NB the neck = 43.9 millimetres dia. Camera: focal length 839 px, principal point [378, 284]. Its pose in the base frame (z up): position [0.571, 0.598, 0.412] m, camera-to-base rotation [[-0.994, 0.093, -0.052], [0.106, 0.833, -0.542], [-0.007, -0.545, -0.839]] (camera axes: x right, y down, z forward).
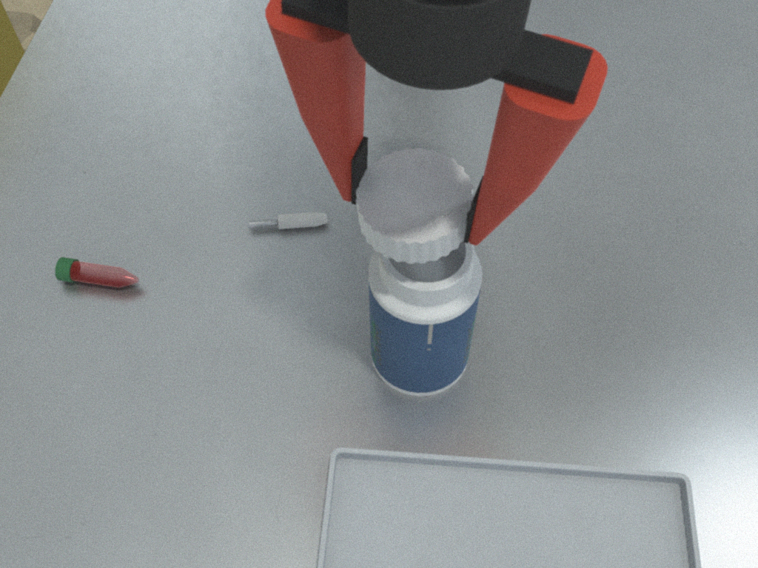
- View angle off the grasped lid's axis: 34°
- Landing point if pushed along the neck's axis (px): [414, 242]
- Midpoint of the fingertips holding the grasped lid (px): [414, 211]
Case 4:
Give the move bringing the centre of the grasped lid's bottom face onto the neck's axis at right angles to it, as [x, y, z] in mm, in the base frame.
[-5.2, 4.9, 0.0]
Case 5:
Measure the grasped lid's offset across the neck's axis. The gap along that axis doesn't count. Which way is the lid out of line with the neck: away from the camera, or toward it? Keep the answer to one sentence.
It is out of line away from the camera.
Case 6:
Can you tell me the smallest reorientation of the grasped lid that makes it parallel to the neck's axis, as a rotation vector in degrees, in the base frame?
[3, -3, 0]
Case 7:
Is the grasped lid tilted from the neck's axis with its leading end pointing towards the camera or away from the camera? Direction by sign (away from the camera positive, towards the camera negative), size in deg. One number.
3
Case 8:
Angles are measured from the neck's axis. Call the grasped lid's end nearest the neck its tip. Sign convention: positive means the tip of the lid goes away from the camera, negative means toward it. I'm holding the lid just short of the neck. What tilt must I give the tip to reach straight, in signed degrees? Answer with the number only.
-3
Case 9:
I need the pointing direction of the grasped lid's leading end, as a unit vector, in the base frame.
[-0.06, -0.05, -1.00]
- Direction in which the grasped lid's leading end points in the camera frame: [0.06, 0.50, 0.87]
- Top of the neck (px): [426, 249]
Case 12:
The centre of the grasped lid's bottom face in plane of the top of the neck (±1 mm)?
No
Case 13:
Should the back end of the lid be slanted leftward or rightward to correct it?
It should be slanted rightward.
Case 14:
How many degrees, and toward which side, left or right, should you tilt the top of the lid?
3 degrees, right
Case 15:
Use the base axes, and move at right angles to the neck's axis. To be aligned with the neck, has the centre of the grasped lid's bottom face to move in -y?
No
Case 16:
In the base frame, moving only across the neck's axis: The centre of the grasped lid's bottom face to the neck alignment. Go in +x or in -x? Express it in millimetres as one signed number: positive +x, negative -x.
-5.2
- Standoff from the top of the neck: 20.1 mm
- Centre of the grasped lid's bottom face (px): [415, 215]
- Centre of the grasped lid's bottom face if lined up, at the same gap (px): [428, 223]
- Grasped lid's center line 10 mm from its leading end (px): [414, 202]
